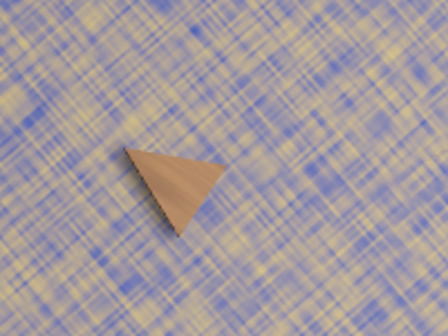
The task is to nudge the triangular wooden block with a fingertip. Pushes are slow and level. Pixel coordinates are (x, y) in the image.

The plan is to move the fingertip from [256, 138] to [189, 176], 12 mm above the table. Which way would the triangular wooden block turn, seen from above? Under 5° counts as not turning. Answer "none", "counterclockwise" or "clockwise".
clockwise
